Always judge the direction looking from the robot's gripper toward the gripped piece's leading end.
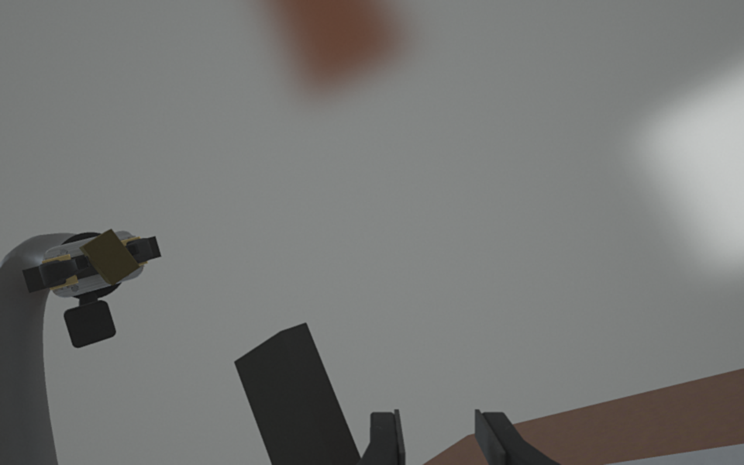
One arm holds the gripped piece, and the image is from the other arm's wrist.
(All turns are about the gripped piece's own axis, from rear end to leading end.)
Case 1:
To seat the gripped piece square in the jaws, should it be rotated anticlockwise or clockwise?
Anticlockwise
